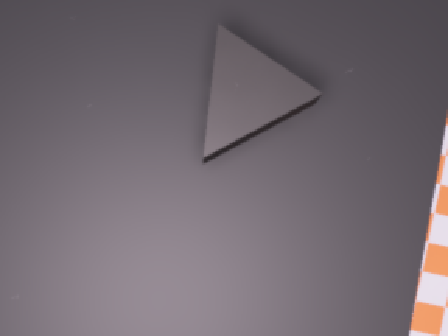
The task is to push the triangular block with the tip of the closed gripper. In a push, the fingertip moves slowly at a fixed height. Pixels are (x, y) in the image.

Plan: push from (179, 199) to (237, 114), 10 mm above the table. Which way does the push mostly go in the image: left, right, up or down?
up

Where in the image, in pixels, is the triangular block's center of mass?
(246, 97)

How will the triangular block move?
It slides along with almost no turn.
